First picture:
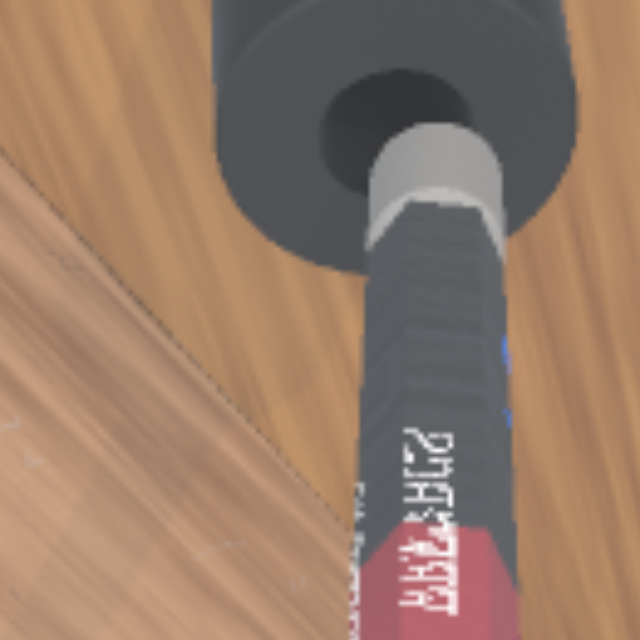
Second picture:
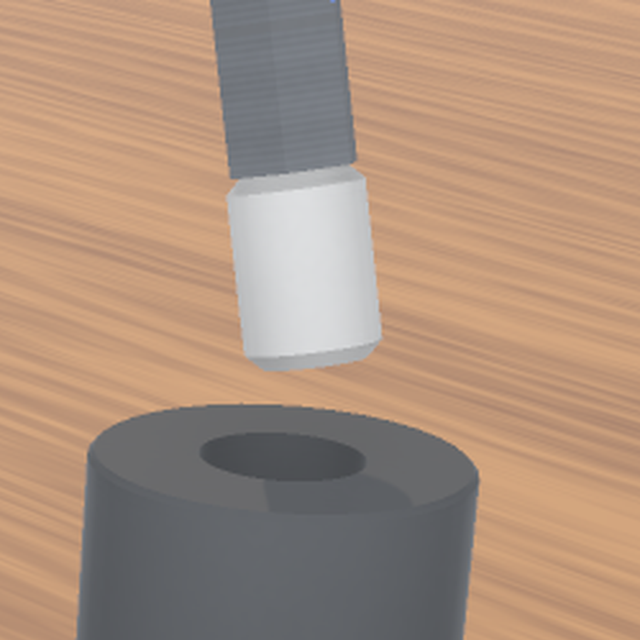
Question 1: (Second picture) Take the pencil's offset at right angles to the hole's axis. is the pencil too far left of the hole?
no
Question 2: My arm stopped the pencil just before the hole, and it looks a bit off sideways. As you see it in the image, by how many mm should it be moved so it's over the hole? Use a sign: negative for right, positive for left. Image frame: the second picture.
+1.5 mm
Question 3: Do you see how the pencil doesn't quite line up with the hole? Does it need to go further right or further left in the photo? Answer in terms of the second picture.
It needs to go further left.
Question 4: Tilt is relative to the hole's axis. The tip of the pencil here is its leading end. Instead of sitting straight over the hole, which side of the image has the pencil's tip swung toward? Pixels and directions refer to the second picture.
Right
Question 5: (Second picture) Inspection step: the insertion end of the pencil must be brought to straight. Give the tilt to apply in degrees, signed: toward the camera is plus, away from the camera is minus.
-10°
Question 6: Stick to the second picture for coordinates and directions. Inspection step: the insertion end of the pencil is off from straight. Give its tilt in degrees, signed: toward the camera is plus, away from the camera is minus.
10°
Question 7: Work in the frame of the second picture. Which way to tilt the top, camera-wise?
Toward the camera.
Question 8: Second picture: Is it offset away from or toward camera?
Away
